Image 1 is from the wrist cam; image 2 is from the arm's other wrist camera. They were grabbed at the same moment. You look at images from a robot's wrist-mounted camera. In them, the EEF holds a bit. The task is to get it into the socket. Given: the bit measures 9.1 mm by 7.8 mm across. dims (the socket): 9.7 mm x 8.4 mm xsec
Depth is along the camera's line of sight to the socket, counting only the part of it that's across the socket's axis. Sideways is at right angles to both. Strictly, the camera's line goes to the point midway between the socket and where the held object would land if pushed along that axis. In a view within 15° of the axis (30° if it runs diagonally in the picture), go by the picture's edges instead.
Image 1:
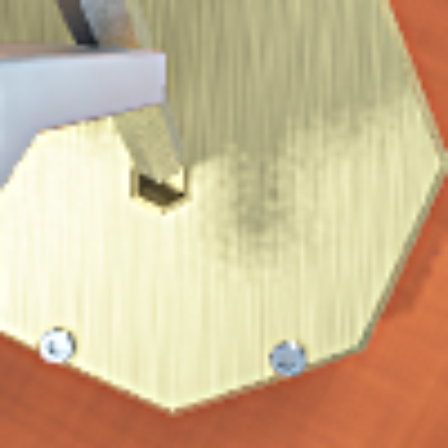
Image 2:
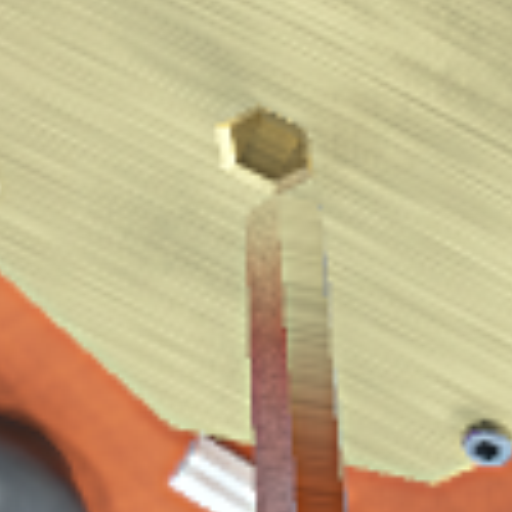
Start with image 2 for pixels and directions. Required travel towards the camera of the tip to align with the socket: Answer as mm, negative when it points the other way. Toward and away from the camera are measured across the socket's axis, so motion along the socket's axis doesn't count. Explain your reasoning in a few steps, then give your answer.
Tip at (284, 219), socket at (265, 152)
Gap along the axis ≈ 7.6 mm
Pushed straight in, it lands at (304, 181)
Its miss has a component of 6.5 px further from the camera
Scale that way ≈ 7.12 px/mm
Offset = 6.5 / 7.12 = 0.9 mm
So: 0.9

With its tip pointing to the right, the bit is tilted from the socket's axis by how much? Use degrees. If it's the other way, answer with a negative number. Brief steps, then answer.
Tip at (284, 219)
30 mm back along its center line: (299, 455)
If it were straight, that would be at (186, 410)
The difference has a component of 122.6 px to the right
At about 10.96 px/mm, that's 122.6 / 10.96 = 11.2 mm
Its back end leans asin(11.2 / 30) = 22° that way, so its tip points to the left
So: -22

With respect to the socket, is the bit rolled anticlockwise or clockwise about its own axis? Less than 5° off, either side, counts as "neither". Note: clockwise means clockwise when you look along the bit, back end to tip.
neither

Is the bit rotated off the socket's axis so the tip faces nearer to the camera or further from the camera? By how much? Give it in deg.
nearer, 1°
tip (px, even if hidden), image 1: (160, 158)
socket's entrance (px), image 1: (160, 183)
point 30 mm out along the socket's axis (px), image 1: (130, 210)
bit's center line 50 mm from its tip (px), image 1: (120, 57)
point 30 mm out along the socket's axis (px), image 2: (166, 322)
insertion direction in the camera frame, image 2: [0.28, -0.70, 0.65]
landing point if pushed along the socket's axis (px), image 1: (166, 153)

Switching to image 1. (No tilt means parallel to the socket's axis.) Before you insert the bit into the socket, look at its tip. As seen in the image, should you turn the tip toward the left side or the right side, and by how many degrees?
The right side, 2 degrees

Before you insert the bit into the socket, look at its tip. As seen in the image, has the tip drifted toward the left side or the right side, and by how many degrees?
The left side, 2 degrees
